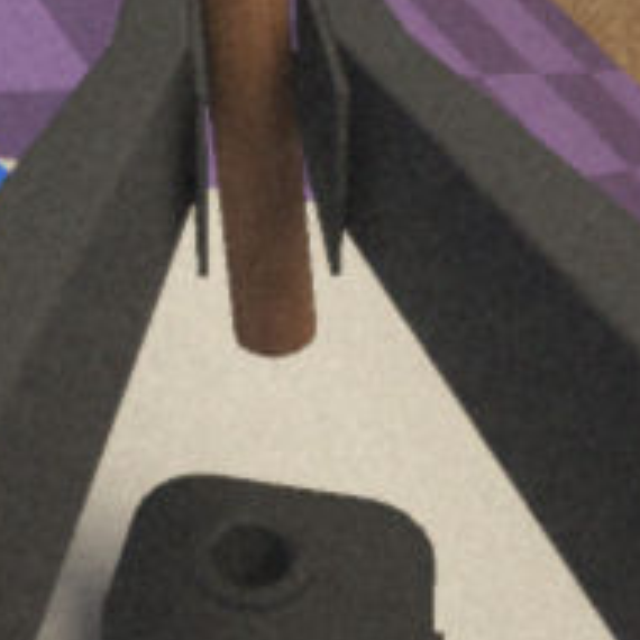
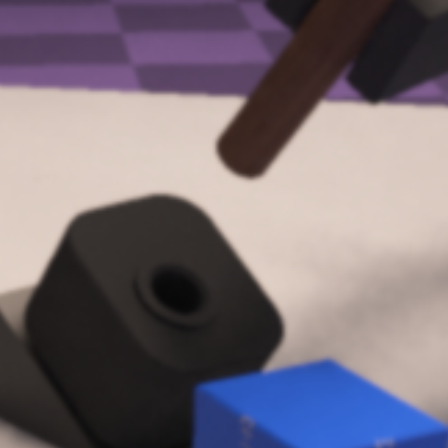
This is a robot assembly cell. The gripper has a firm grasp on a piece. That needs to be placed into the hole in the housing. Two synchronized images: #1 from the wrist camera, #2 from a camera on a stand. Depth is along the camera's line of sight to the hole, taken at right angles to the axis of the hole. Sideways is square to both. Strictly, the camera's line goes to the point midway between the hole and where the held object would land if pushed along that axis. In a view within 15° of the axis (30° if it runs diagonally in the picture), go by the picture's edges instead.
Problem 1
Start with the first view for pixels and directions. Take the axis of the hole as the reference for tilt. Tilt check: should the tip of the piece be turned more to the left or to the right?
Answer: left
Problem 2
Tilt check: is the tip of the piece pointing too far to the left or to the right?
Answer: right
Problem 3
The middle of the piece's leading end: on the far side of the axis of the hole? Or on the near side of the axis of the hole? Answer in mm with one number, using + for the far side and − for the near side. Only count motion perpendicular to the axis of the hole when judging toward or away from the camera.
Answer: +0.7
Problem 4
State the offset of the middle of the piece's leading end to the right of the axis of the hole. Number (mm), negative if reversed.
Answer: +3.0
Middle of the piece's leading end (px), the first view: x=275, y=333
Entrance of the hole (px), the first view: x=251, y=549
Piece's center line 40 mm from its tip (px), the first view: x=248, y=67
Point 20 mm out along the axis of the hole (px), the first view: x=252, y=437
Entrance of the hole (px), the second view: x=178, y=289
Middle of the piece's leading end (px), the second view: x=240, y=157
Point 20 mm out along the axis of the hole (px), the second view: x=217, y=225
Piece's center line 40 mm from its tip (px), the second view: x=345, y=18
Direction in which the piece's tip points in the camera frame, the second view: [-0.41, 0.50, 0.76]
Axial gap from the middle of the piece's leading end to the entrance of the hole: 36.9 mm
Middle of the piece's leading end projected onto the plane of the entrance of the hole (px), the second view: x=167, y=280
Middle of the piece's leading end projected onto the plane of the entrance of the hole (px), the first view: x=272, y=546
